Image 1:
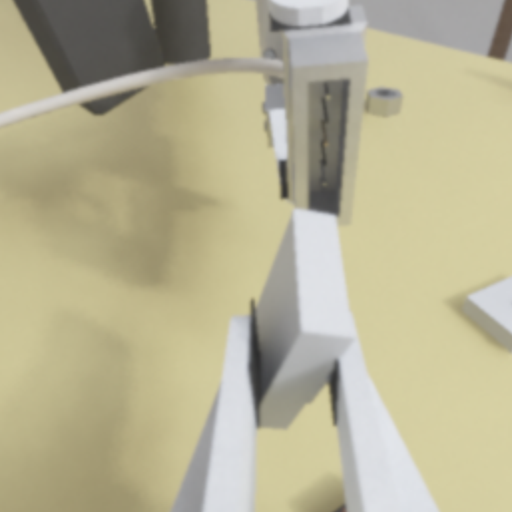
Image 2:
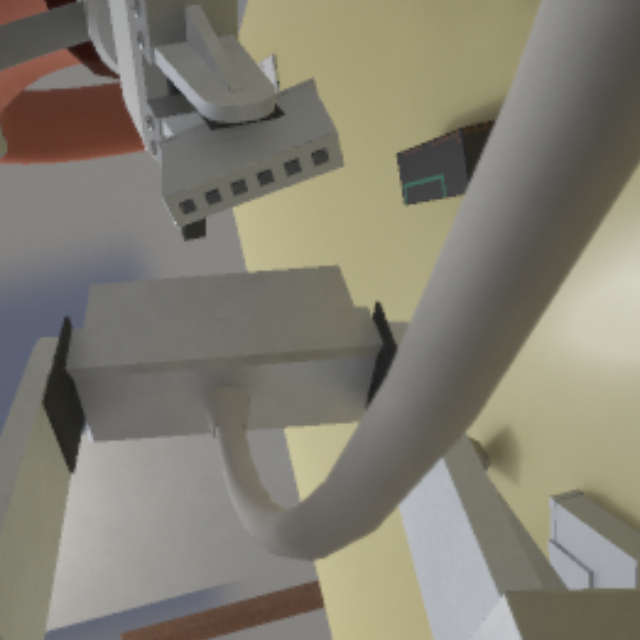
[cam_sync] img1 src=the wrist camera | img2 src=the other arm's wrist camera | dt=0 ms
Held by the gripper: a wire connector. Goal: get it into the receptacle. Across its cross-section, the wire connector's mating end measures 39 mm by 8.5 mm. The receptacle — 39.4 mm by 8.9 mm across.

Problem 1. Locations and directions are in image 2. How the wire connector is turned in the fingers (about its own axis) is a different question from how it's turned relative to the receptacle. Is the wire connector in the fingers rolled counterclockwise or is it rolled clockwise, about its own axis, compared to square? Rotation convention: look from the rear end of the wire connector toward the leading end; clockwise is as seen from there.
Clockwise
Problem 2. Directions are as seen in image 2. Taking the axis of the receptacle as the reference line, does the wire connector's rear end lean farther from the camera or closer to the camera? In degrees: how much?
0°
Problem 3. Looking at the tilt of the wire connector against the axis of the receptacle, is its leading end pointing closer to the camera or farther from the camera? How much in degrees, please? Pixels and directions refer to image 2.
0°
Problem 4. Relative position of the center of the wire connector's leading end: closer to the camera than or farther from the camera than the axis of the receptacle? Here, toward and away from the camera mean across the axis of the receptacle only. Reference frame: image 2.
Closer
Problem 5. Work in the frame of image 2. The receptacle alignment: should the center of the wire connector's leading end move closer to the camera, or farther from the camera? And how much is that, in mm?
Farther, 9.6 mm
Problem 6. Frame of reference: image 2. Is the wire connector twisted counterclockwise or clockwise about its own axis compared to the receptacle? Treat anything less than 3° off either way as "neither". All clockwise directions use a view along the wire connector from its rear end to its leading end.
Clockwise
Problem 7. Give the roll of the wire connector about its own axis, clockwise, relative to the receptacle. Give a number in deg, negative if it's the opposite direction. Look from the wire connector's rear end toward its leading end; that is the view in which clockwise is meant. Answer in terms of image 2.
+18
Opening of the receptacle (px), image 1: [326, 158]
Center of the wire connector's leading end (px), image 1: [287, 273]
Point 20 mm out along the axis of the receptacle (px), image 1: [334, 215]
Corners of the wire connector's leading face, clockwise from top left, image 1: [293, 207], [334, 214], [282, 322], [251, 318]
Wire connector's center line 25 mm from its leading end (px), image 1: [292, 371]
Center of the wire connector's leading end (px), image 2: [252, 182]
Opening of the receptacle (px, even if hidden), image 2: [215, 307]
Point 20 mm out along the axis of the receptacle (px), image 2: [209, 248]
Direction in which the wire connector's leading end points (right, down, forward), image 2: [0.05, 0.69, -0.72]
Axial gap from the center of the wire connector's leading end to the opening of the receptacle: 27.3 mm
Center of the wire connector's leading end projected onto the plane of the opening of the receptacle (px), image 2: [269, 256]
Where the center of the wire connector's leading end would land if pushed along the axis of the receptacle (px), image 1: [283, 194]
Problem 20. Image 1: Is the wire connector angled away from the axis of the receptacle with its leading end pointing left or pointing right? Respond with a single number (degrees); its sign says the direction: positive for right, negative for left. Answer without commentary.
0
